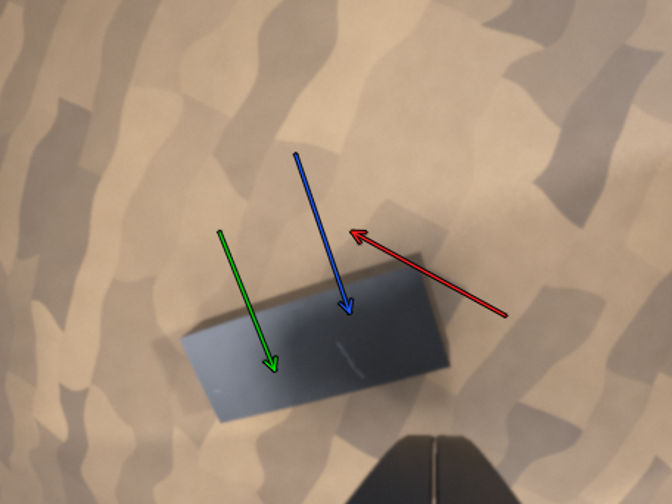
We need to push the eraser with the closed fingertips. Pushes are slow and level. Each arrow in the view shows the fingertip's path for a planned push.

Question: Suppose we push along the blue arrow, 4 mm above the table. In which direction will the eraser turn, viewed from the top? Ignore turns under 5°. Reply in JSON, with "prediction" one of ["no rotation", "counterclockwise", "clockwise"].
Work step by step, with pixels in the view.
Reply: The push goes from [295, 154] to [349, 312].
In the view, it goes mostly down.
The center of mass is at [312, 342].
The push's line passes right of the center of mass.
Pushing down, right of the center of mass, turns it clockwise.
Answer: {"prediction": "clockwise"}
